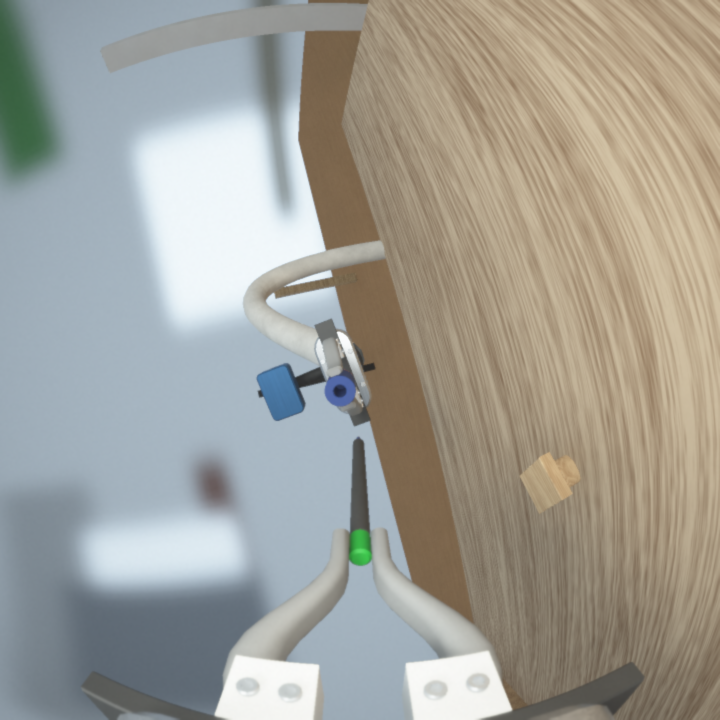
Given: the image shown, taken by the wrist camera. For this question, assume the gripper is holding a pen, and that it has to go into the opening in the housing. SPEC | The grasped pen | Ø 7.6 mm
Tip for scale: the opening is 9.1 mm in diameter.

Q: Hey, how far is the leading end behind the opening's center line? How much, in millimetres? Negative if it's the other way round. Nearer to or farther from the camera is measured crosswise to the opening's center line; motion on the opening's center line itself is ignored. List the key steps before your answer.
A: Leading end at (358, 436), opening at (340, 391)
Gap along the axis ≈ 4.6 mm
Pushed straight in, it lands at (358, 434)
Its miss has a component of 42.9 px away from the viewer
Scale that way ≈ 1.36 px/mm
Offset = 42.9 / 1.36 = 31.5 mm
=> 31.5
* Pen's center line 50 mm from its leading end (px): (358, 462)
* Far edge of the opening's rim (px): (340, 397)
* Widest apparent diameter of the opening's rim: 13 px
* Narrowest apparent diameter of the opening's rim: 13 px
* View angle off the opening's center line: 11 degrees
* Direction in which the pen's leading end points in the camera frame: [0.00, -0.05, 1.00]
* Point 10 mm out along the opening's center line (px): (339, 394)
